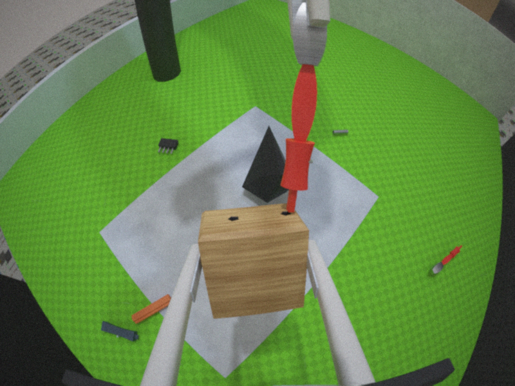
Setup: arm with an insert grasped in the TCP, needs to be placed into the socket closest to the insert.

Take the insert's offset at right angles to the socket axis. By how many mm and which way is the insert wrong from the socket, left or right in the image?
2 mm right
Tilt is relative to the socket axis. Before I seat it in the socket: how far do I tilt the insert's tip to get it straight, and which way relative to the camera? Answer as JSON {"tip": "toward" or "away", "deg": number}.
{"tip": "toward", "deg": 4}
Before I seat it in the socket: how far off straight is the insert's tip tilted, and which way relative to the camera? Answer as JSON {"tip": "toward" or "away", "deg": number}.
{"tip": "away", "deg": 4}
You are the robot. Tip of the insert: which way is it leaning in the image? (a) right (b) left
b
